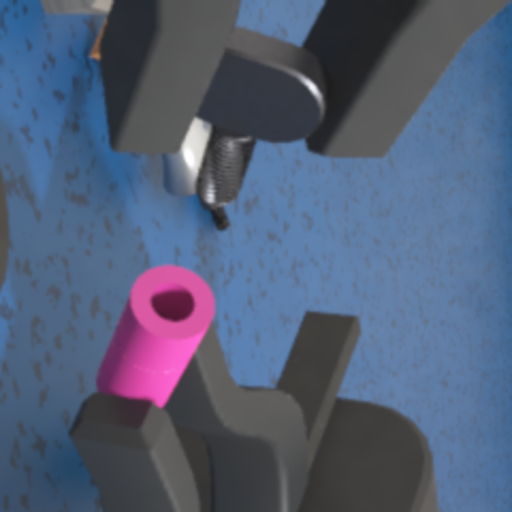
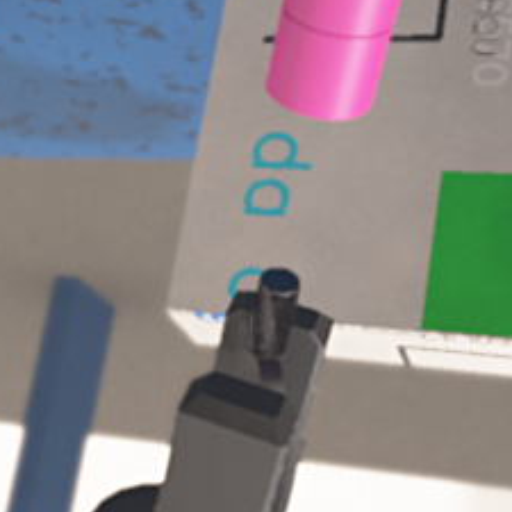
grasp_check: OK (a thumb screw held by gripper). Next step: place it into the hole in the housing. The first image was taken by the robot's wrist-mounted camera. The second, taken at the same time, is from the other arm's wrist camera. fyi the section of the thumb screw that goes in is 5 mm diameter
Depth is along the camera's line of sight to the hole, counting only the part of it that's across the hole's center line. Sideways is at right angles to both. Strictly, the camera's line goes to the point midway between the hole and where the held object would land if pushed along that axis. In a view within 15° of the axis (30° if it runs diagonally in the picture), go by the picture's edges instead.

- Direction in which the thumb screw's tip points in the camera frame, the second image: [0.03, -0.73, -0.69]
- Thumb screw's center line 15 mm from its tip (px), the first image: [245, 97]
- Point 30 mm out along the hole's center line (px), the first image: [242, 158]
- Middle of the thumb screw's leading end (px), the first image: [217, 188]
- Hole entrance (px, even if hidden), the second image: [318, 92]
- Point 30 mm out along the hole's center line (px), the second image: [264, 313]
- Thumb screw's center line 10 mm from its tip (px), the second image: [267, 339]
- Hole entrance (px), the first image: [172, 302]
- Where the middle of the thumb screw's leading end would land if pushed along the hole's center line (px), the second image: [328, 87]
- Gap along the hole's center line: 25.8 mm
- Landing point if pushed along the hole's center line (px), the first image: [160, 307]
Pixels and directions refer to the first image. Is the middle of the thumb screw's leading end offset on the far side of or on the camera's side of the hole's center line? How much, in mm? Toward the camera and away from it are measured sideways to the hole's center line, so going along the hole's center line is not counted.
1.5 mm to the camera's side
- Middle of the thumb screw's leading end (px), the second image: [280, 279]
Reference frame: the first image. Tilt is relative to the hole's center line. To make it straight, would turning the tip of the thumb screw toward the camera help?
Yes
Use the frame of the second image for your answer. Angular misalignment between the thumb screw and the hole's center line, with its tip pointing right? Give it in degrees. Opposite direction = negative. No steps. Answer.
-1
